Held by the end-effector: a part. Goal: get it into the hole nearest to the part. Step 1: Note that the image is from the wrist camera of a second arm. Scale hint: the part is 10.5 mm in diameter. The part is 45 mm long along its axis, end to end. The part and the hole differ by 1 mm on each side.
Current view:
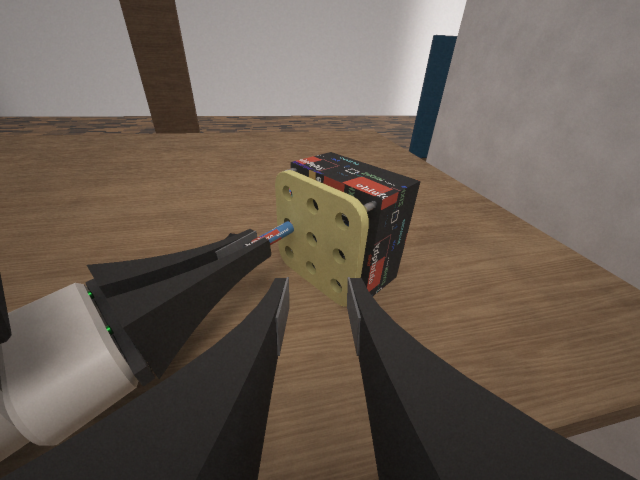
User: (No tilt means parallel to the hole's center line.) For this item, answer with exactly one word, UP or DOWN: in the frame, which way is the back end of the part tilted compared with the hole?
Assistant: DOWN
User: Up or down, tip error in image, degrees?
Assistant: Up 5°
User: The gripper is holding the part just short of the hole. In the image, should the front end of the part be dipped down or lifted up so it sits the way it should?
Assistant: down
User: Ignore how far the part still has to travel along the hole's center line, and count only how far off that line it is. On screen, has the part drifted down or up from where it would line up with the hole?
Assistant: Down
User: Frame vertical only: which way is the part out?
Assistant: Toward the bottom
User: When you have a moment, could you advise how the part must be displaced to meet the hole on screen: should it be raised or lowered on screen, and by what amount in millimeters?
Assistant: Raised, 2.1 mm
